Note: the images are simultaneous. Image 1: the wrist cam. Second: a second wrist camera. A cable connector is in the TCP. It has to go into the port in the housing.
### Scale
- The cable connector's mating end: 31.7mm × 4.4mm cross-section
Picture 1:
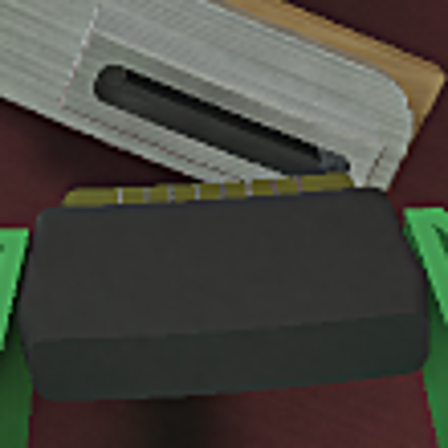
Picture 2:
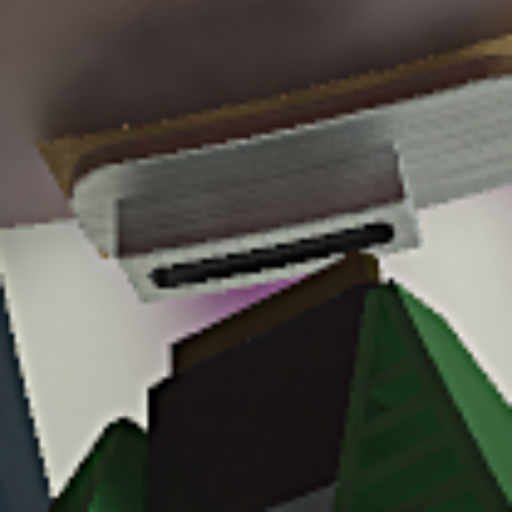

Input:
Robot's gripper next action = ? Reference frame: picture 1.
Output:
Tilt the cable connector's rear end 2° to the left, pivoting on its leading end. Roll it 27° clockwise, as seen from its rear end. Shift the cable connector 2 mm to the right and 4 mm nearer to the camera. Then push it straight in.
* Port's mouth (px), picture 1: (223, 130)
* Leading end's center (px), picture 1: (209, 200)
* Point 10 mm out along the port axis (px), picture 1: (226, 163)
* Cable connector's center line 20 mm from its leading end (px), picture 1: (222, 295)
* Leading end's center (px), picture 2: (270, 306)
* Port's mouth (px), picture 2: (271, 257)
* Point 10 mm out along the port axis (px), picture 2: (278, 316)
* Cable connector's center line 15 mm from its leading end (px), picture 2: (276, 405)
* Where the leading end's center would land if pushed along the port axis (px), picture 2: (263, 239)
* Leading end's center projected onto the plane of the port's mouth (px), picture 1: (208, 159)
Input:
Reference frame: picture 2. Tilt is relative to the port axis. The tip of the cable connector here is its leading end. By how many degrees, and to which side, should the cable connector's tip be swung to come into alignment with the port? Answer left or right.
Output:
2 degrees, left
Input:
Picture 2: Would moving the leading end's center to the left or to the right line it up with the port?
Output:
Right
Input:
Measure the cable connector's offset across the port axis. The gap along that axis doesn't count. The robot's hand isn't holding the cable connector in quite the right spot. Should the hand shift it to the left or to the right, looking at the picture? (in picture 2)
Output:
It should shift it to the right.
